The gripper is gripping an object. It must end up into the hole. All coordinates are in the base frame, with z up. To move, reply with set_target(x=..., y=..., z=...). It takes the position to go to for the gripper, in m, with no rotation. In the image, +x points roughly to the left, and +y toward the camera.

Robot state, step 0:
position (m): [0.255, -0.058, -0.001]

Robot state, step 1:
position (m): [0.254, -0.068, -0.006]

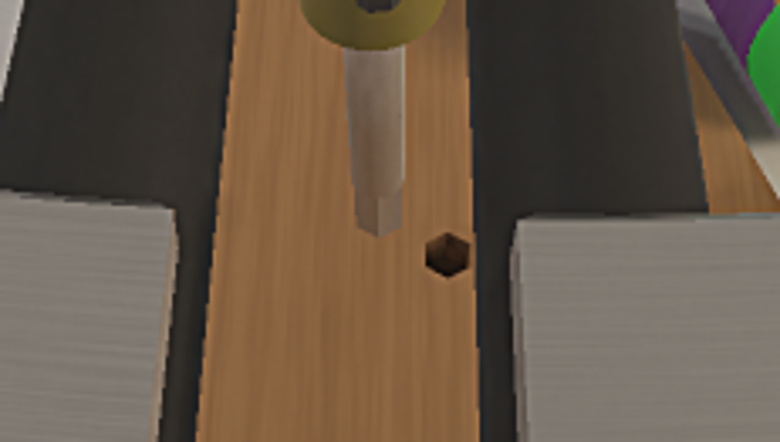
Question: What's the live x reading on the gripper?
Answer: 0.254

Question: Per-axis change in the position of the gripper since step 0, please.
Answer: [-0.001, -0.010, -0.005]

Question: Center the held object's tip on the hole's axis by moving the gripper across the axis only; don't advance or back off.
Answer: set_target(x=0.245, y=-0.068, z=-0.006)

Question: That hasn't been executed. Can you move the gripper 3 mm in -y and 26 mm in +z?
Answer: set_target(x=0.254, y=-0.071, z=0.020)
